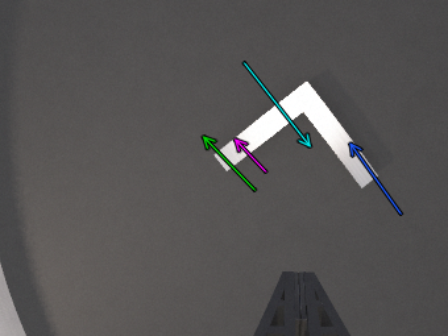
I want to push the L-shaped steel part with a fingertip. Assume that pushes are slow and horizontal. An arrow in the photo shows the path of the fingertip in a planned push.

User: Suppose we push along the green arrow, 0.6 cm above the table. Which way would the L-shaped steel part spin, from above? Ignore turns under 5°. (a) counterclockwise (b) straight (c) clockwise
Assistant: c
